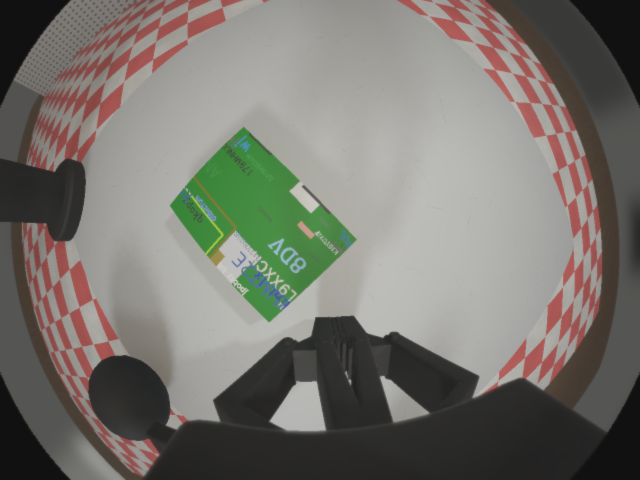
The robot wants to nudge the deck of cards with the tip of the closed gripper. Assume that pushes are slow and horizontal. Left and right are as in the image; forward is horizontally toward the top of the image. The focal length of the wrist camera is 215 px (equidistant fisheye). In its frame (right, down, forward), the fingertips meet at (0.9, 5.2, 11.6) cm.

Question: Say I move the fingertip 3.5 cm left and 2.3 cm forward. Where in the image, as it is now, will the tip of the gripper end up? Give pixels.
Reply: (272, 290)

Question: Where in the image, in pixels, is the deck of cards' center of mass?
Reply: (255, 221)

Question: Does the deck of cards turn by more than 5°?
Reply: Yes.

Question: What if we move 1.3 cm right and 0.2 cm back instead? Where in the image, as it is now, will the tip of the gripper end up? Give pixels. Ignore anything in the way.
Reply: (356, 332)

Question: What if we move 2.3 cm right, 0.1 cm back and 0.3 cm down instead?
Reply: (371, 327)

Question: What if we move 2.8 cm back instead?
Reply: (333, 369)

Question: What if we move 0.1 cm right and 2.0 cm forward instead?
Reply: (336, 296)

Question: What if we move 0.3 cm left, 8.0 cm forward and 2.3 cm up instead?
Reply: (333, 175)
